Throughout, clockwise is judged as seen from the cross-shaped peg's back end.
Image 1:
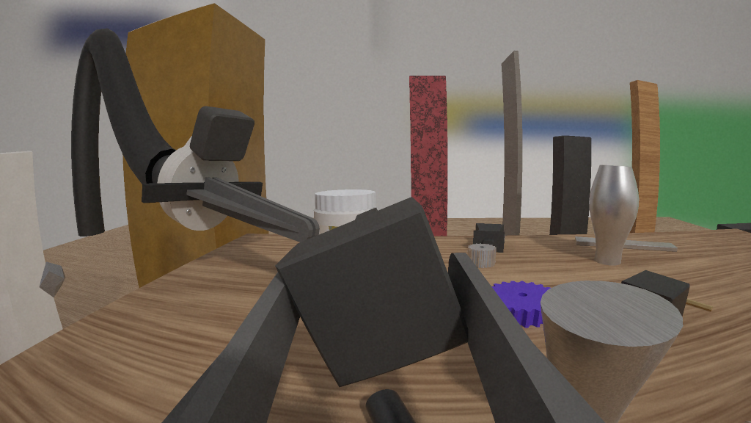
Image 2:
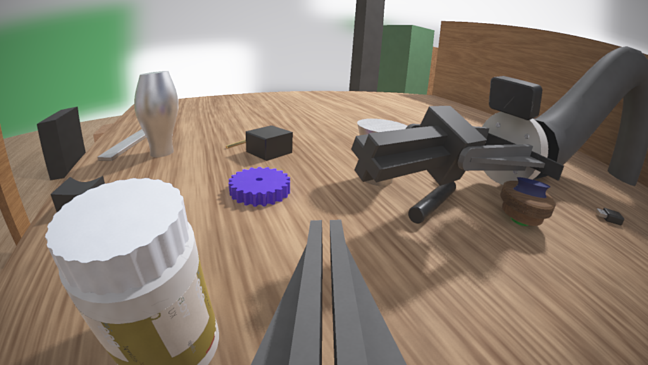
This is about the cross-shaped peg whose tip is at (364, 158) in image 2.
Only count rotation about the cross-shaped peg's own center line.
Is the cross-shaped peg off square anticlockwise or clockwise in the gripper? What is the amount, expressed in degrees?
21° anticlockwise
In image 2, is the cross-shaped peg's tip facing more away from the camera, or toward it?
toward
